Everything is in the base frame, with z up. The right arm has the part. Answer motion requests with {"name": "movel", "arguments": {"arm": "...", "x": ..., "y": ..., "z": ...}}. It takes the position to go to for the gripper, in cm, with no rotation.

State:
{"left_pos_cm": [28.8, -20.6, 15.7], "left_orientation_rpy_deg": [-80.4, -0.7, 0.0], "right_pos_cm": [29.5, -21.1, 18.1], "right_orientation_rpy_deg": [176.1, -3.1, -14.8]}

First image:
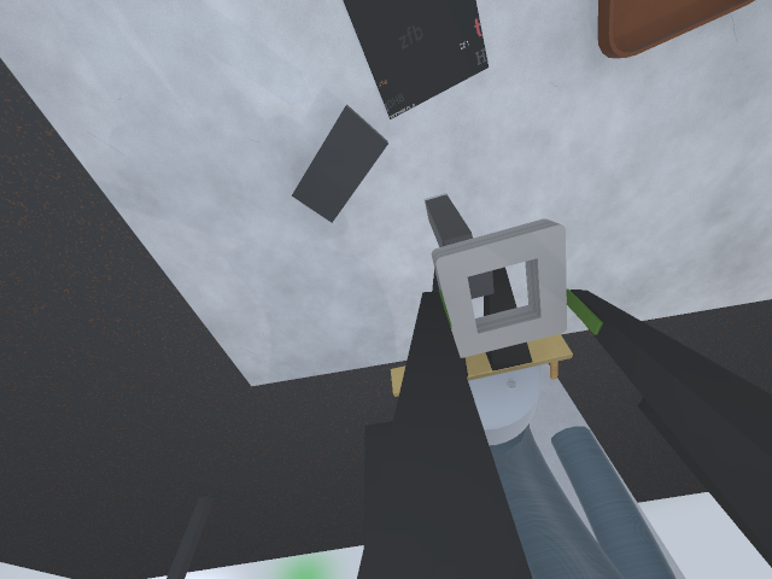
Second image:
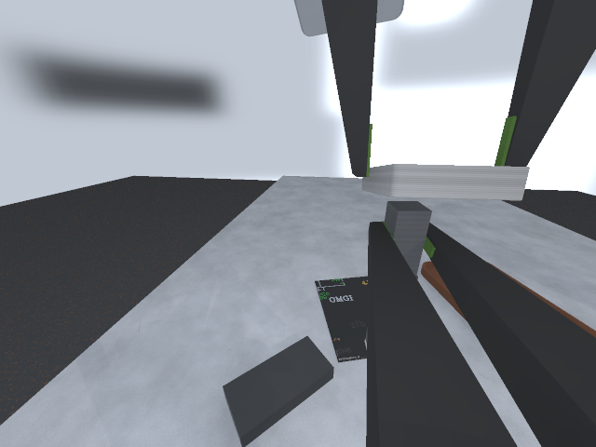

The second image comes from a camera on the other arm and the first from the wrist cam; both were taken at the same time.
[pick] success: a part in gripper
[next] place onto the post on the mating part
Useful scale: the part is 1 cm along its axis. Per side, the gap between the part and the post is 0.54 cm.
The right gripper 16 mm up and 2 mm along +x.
{"name": "movel", "arguments": {"arm": "right", "x": 29.7, "y": -21.1, "z": 19.7}}
